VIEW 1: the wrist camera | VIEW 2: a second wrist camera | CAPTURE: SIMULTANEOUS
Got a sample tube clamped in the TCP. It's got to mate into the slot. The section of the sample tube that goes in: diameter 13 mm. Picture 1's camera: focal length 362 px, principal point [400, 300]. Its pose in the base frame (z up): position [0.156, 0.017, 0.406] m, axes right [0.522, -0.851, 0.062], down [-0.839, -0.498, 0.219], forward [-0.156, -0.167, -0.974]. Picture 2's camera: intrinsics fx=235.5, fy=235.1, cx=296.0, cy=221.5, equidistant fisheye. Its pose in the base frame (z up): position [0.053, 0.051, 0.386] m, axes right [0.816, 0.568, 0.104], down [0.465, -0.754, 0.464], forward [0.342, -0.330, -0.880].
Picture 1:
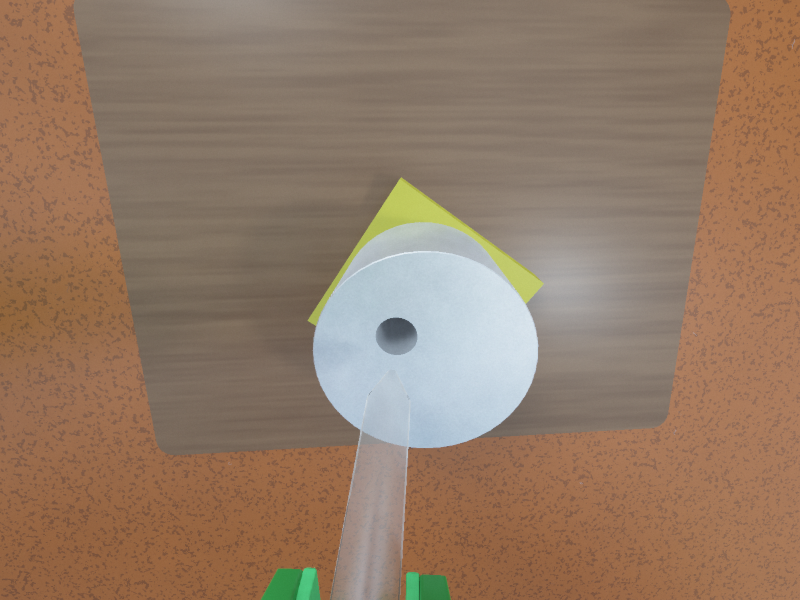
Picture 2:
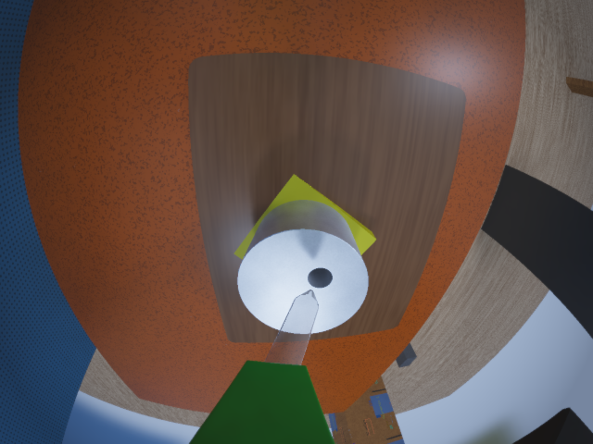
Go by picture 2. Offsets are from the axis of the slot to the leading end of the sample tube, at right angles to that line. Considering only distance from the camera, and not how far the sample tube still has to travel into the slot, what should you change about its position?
Move it farther from the camera
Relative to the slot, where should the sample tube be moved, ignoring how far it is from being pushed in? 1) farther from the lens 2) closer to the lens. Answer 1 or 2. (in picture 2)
1
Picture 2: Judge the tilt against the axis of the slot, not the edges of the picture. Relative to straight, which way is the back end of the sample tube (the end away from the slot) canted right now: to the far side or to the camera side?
Camera side
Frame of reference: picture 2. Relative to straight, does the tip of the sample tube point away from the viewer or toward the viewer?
away
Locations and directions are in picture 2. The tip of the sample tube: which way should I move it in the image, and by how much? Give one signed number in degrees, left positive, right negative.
12.4°
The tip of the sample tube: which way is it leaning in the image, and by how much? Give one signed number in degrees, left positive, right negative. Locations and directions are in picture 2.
-12.4°
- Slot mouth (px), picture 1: [396, 336]
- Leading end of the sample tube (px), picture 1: [391, 373]
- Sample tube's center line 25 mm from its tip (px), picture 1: [383, 442]
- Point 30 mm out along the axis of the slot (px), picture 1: [391, 386]
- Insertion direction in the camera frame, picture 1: [0.04, -0.36, 0.93]
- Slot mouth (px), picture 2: [320, 278]
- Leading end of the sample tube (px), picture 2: [310, 292]
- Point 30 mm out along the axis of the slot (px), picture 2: [322, 313]
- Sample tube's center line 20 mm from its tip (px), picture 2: [301, 316]
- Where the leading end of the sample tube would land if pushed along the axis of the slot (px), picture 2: [310, 276]
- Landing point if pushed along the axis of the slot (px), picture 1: [394, 350]
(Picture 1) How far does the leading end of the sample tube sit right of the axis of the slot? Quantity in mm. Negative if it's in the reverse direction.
-0.2
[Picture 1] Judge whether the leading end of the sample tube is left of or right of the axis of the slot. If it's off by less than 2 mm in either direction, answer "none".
none
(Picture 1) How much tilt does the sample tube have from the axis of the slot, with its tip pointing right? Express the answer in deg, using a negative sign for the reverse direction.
0.3
